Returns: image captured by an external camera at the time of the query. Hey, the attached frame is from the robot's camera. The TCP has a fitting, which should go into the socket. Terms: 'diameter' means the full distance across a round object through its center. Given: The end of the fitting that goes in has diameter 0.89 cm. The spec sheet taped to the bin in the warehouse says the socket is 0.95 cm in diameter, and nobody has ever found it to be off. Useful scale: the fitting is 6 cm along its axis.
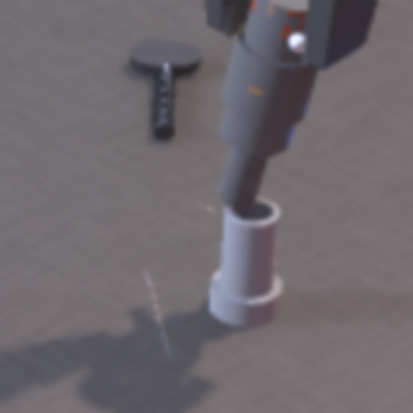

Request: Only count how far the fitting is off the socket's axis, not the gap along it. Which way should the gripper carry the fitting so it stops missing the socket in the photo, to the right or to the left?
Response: It should carry it to the right.

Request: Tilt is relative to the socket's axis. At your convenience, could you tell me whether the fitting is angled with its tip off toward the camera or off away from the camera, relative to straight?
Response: Away

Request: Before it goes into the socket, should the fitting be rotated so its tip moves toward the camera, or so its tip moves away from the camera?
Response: It should be rotated so its tip moves toward the camera.

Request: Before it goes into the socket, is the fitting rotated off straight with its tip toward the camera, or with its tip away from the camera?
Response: It's rotated with its tip away from the camera.

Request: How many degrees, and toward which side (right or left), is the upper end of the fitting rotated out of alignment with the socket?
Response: 9° to the right
